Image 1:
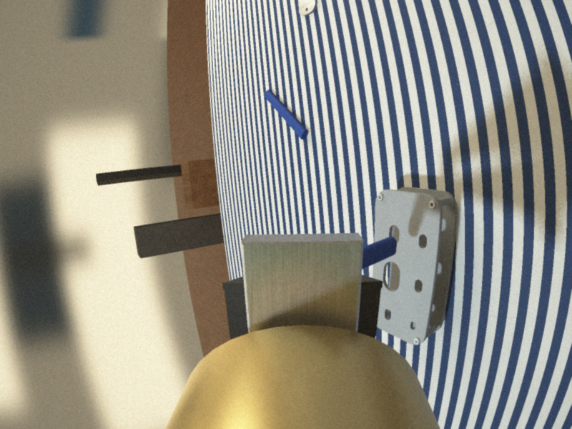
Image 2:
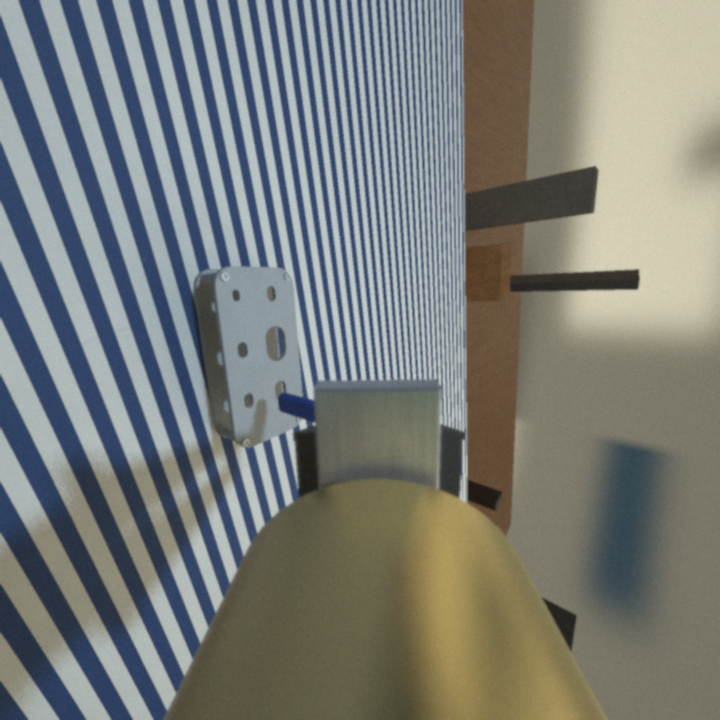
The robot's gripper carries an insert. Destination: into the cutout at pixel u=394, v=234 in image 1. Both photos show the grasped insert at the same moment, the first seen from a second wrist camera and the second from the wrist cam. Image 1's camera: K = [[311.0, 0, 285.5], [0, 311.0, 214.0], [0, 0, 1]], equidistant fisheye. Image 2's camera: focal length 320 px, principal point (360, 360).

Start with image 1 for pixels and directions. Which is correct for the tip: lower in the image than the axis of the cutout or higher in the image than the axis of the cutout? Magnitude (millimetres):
6.3 mm lower

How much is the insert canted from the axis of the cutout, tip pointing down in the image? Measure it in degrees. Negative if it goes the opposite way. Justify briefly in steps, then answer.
Tip at (392, 245)
20 mm back along its center line: (371, 254)
If it were straight, that would be at (370, 253)
The difference has a component of 1.5 px down in the image
At about 1.81 px/mm, that's 1.5 / 1.81 = 0.8 mm
Its tail end leans asin(0.8 / 20) = 2° that way, so its tip points up in the image
=> -2

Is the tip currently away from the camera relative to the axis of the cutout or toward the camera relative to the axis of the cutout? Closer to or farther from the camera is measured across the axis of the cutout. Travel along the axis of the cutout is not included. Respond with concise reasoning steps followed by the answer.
Image 1: tip at (392, 245), cutout at (394, 234)
Image 2: tip at (283, 402), cutout at (280, 390)
Let g be the gap along the axis, d the offset away from image 1's camera, and s the offset downward in image 1
s ≈ 6.3 mm
In image 1 it looks 3.0 mm out along the axis: 0.63 g + 0.78 d - 0.02 s = 3.0
In image 2 it looks 6.1 mm across the axis (down is positive): -0.81 d - 0.59 s = 6.1
Solving: g = 20.0 mm, d = -12.1 mm
=> Toward

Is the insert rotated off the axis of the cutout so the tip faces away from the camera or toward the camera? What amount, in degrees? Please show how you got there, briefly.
If it were straight, the insert would be seen about 40° from end-on
It's seen about 39° from end-on
Its tail end leans 40 - 39 = 1° toward the camera, so its tip points away from the camera
=> 1° away
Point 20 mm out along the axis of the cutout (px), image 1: (375, 240)
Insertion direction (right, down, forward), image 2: [-0.77, -0.11, 0.62]
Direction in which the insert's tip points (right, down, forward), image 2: [-0.75, -0.09, 0.65]
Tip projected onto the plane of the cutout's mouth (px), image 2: (262, 395)
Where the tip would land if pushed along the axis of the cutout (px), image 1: (410, 239)
